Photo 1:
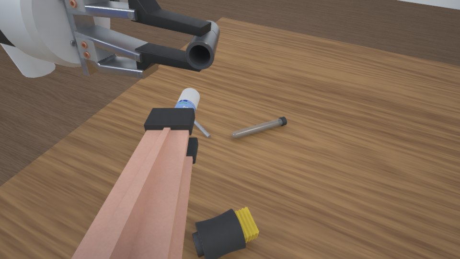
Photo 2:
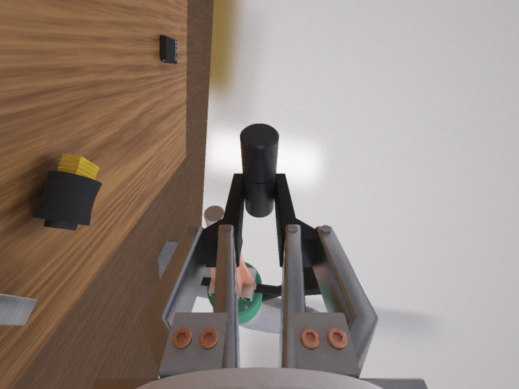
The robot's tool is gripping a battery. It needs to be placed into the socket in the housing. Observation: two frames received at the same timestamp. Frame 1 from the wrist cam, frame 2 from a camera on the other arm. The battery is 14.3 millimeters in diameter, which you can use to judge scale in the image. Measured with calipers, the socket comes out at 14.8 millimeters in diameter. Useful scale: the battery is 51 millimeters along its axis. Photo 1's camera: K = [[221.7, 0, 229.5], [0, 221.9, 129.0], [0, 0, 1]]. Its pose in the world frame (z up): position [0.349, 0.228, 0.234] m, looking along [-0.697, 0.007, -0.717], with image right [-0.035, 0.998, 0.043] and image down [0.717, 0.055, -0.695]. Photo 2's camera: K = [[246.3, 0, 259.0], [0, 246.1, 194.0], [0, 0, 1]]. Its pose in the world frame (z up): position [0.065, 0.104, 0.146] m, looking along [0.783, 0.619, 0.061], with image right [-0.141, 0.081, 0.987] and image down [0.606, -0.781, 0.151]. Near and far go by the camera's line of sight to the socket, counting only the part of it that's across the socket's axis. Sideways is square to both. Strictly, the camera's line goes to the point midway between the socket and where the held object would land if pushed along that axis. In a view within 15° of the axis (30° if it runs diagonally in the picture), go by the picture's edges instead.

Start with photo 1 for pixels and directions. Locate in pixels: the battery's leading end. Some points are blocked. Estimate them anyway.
(190, 96)

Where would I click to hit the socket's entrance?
(199, 55)

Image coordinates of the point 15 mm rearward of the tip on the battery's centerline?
(186, 106)

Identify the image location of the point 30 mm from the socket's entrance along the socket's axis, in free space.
(192, 73)

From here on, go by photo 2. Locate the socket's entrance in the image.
(259, 206)

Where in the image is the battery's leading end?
(213, 213)

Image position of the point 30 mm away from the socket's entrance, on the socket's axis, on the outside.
(259, 227)

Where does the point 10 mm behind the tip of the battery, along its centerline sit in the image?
(215, 221)

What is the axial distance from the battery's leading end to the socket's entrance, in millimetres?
1.2 mm

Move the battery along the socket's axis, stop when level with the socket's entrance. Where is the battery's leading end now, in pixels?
(213, 212)

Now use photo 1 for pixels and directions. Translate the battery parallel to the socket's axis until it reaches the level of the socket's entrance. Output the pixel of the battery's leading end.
(191, 95)

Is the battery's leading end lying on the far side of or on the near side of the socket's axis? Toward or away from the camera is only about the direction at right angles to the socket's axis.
Far side

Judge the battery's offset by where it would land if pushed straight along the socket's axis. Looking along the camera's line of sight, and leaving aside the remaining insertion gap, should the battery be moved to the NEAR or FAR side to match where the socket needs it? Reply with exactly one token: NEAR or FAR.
NEAR
